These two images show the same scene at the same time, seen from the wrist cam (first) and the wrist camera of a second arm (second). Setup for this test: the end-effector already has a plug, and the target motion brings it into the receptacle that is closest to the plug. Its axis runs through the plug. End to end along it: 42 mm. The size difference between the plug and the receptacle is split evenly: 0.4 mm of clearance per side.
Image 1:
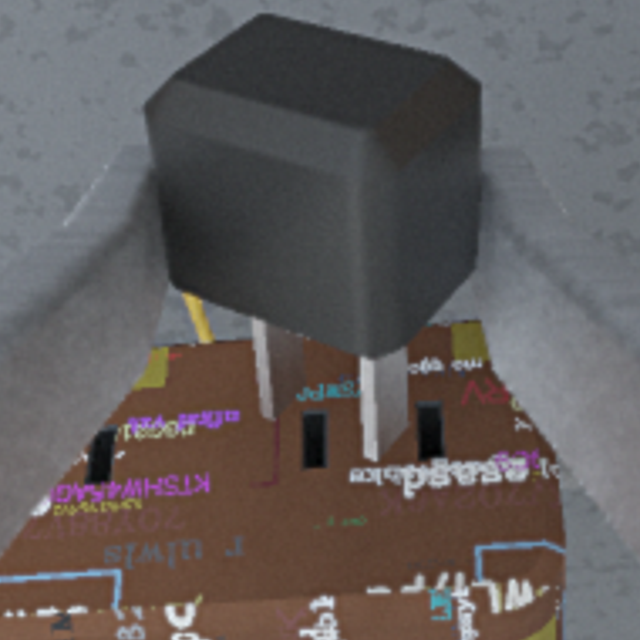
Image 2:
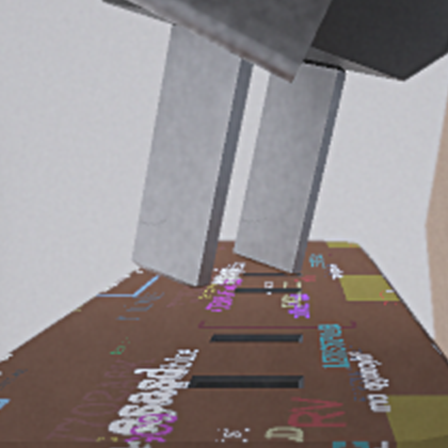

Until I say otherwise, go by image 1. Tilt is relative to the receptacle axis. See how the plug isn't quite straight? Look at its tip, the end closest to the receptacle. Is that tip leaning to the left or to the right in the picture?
Left

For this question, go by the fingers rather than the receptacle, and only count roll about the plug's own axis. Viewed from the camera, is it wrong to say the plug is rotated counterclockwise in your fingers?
Yes

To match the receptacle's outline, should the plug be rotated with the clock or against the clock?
against

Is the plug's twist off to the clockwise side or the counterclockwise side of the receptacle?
clockwise

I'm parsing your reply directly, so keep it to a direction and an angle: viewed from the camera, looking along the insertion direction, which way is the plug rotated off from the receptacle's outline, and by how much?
clockwise 32°

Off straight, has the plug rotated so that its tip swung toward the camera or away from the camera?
Toward the camera

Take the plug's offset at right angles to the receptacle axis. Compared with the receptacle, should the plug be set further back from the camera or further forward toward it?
Further back

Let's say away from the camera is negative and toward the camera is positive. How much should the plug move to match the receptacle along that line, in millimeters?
-2.1 mm

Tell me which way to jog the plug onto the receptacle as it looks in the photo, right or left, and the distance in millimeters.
Right, 3.7 millimeters

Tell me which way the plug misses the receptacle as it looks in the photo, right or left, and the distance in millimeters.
Left, 3.7 millimeters

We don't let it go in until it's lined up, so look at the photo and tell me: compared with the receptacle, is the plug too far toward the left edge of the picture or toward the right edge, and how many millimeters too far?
Toward the left edge, 3.7 mm
